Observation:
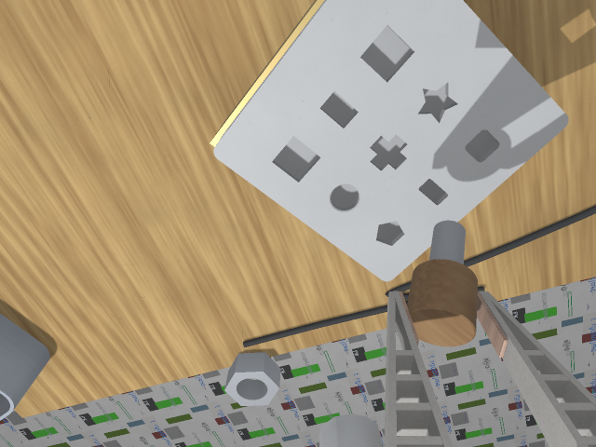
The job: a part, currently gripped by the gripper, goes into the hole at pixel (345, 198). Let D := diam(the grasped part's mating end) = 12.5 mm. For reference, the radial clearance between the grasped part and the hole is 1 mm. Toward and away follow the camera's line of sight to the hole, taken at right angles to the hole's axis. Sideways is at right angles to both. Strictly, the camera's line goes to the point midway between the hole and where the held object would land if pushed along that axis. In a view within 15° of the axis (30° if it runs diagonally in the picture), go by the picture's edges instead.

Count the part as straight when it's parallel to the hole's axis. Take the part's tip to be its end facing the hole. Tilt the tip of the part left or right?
Left
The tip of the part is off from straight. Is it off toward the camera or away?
toward
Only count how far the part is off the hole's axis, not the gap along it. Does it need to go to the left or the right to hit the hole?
left
